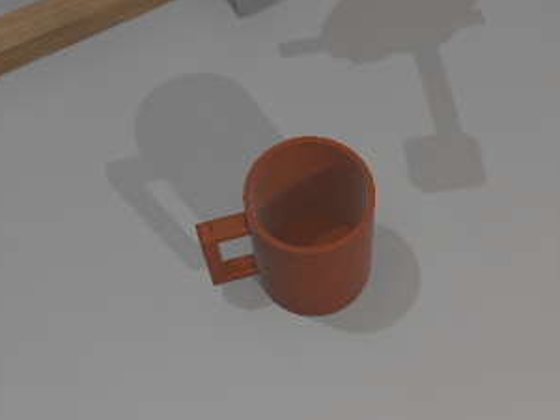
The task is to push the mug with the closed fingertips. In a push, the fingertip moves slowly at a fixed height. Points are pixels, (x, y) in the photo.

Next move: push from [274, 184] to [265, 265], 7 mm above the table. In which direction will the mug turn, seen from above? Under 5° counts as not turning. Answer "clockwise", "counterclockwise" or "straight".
counterclockwise

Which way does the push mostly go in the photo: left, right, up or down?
down
